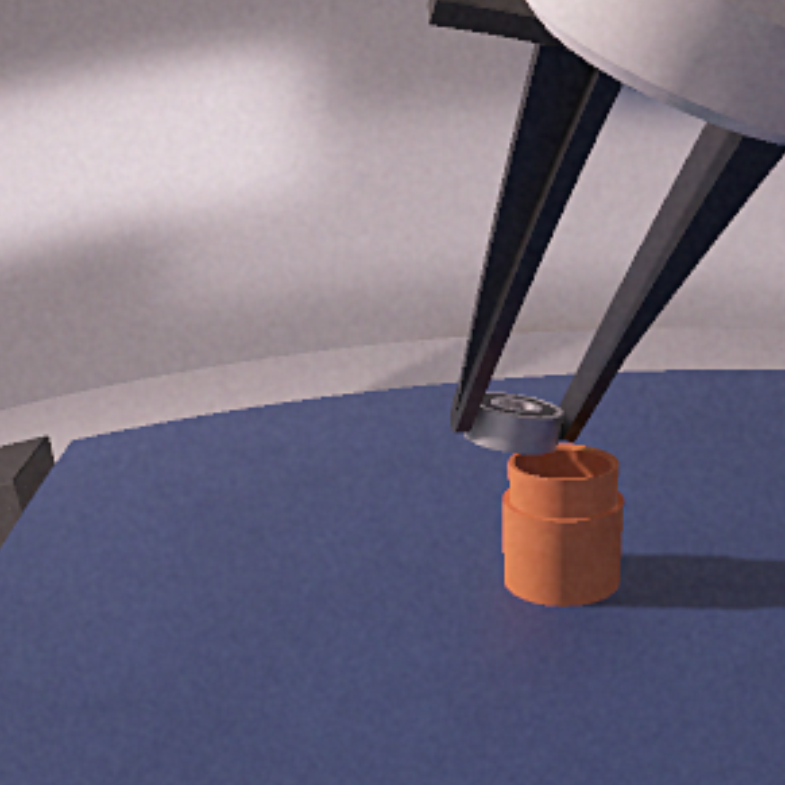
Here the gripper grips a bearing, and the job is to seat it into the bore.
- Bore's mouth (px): x=564, y=461
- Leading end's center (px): x=510, y=439
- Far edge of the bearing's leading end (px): x=511, y=427
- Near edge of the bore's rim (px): x=565, y=477
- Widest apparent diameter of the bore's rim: 94 px
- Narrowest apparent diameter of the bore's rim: 31 px
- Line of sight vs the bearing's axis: 74.5°
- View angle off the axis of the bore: 70.3°
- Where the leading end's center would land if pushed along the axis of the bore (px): x=510, y=461
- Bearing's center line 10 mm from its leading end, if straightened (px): x=510, y=406

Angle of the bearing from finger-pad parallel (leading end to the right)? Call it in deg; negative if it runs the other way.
0.0

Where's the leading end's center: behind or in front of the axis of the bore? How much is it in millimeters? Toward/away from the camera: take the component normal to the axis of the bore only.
Unclear from this view: probably between 6 mm in front and 4 mm behind. A closer look or another angle would help.

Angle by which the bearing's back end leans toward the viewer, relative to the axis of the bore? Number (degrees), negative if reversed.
-2.9

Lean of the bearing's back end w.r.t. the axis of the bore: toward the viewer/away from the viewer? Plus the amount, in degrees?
2.9° away

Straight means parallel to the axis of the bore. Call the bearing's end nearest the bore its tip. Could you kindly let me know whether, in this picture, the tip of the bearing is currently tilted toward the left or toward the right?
The tip is tilted toward the left.
